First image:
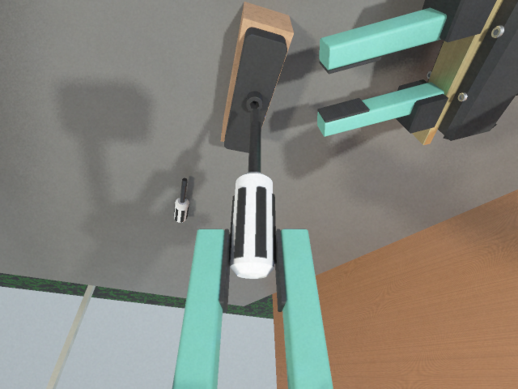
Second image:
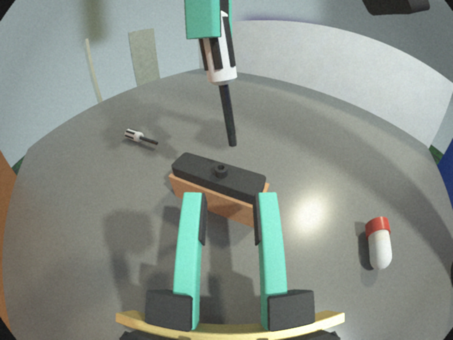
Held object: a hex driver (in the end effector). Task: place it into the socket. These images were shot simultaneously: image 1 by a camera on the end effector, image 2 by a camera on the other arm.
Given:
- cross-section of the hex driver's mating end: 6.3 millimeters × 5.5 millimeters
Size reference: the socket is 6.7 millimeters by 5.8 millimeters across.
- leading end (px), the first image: (255,112)
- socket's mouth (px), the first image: (254,105)
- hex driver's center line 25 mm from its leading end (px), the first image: (255,145)
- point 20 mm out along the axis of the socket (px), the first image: (254,123)
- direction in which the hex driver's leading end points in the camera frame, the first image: [0.02, -0.87, 0.49]
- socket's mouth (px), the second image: (220,167)
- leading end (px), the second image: (233,145)
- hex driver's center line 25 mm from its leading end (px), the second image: (228,113)
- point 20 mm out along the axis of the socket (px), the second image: (219,147)
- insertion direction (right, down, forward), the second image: [0.01, 0.73, 0.68]
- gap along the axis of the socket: 24.0 mm
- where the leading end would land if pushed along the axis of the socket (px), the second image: (233,169)
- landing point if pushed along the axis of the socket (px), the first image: (255,90)

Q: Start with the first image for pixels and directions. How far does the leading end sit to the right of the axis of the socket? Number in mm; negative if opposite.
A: +0.8

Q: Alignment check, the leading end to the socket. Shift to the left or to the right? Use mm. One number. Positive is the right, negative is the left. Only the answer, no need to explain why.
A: -0.8

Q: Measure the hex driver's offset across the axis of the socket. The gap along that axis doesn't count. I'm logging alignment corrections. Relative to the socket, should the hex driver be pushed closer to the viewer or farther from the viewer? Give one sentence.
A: It should be pushed farther from the viewer.

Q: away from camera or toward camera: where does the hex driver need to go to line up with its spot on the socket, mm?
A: away from camera, 10.4 mm

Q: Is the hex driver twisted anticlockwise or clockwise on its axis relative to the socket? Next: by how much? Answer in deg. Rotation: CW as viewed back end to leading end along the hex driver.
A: Can't tell exactly from this view: somewhere between 7° clockwise and 21° anticlockwise. A closer look or another angle would help.

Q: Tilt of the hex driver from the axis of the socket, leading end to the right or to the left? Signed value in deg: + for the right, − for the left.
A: +1

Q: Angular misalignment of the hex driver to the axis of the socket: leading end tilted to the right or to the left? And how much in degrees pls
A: 1° right

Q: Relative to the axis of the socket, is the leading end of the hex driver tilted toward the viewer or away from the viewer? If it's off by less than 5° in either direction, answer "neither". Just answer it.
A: toward

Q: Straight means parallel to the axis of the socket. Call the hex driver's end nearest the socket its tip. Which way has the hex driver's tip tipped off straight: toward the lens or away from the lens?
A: Toward the lens, by 8°.

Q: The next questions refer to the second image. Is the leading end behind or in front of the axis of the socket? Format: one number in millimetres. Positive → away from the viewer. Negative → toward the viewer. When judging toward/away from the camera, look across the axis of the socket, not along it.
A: -2.8

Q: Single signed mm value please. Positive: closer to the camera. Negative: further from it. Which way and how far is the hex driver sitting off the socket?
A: 2.8
